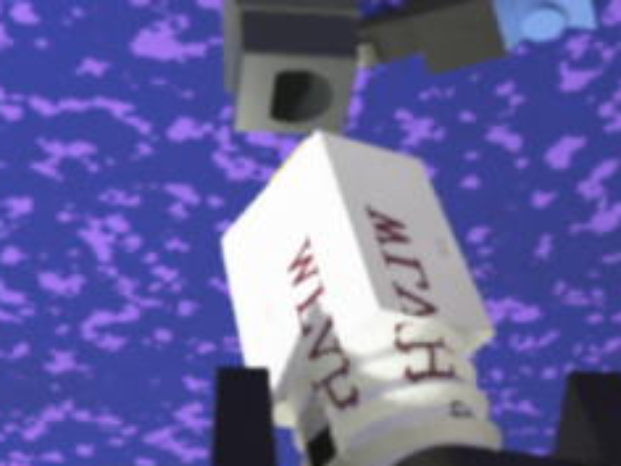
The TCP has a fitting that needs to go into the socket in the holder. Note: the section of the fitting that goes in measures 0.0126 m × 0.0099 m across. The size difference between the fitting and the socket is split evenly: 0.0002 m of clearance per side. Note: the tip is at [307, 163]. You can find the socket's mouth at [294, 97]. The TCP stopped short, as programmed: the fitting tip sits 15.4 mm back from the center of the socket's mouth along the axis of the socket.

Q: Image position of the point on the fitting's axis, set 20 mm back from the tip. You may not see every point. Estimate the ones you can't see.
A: [346, 288]

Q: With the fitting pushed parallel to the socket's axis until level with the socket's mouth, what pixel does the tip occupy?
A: [298, 85]

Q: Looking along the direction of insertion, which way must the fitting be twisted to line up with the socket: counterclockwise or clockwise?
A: counterclockwise

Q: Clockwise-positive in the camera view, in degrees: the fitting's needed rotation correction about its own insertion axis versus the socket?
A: -27°

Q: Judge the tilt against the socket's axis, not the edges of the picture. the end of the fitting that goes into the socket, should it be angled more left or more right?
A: right

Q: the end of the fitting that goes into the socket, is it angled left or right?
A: left

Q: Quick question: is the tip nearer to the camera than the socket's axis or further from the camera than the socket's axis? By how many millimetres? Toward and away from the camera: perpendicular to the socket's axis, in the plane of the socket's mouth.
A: 2.7 mm nearer

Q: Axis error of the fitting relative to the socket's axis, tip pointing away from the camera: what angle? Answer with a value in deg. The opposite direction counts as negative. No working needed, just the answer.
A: -2
